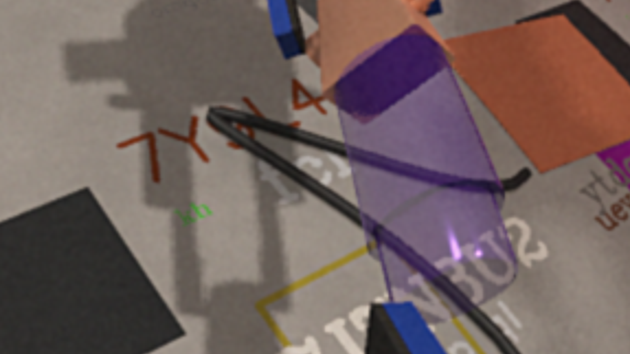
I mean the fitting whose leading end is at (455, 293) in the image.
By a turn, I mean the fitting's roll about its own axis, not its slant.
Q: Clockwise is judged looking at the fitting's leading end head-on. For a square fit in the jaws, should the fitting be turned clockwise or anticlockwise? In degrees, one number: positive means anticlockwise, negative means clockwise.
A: -27
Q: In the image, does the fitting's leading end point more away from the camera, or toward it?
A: toward
